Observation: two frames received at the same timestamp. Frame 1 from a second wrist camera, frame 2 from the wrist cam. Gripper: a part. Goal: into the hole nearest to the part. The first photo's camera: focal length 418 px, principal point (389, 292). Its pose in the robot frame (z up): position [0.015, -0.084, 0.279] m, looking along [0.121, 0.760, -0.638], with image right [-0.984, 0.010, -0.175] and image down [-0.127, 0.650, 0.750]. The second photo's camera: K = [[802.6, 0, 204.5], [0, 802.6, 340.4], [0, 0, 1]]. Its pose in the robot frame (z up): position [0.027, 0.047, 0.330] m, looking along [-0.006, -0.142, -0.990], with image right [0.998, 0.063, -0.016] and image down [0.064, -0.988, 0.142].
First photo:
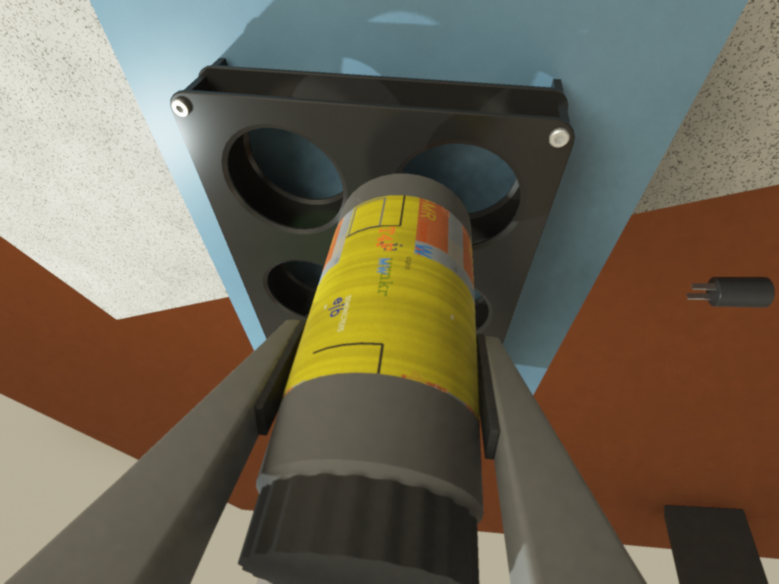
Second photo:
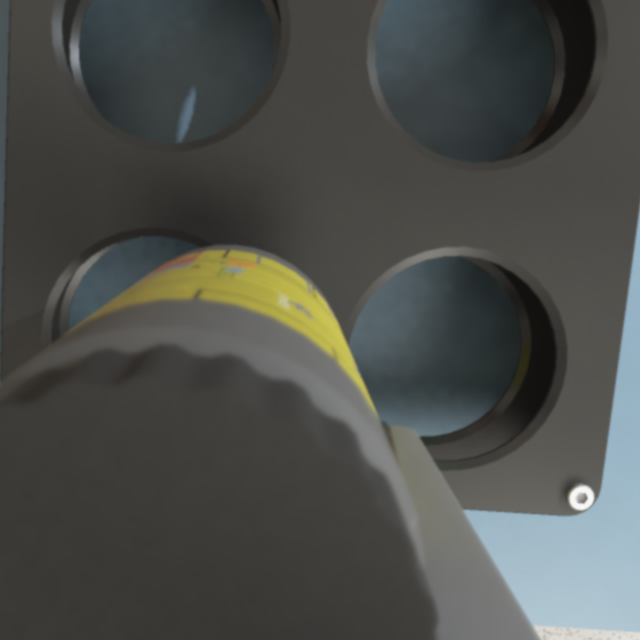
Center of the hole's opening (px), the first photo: (455, 202)
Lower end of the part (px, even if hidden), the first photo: (405, 228)
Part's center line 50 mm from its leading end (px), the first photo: (391, 334)
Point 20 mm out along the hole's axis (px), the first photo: (451, 236)
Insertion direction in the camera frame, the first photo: [0.18, -0.75, 0.64]
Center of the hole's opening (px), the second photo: (153, 341)
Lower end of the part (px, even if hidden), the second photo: (227, 357)
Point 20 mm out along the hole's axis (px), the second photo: (146, 355)
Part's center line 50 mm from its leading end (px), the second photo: (207, 427)
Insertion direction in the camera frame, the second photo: [0.02, -0.14, 0.99]
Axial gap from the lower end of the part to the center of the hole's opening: 18.3 mm
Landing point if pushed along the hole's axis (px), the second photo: (226, 345)
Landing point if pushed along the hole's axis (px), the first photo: (412, 198)

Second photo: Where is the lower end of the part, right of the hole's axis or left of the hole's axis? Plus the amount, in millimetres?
Right, 17.2 mm

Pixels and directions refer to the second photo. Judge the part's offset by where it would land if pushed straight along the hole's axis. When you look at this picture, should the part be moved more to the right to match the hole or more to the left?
left

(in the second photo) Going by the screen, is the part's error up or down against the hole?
The error is down on the screen.

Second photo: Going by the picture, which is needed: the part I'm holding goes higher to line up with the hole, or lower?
higher

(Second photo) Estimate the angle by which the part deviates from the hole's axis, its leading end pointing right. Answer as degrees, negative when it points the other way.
4.2

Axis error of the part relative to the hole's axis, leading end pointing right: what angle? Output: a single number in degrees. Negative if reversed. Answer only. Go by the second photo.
4.2

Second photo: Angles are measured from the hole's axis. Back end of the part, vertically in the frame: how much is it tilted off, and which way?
3.1°, down

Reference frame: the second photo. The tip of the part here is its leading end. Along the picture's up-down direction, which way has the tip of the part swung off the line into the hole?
Upward

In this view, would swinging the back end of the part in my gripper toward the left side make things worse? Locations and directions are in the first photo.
No

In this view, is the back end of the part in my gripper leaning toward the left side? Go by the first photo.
No

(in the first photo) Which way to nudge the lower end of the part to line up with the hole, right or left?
Right

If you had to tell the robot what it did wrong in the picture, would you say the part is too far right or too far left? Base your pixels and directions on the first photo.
I'd say it's too far left.
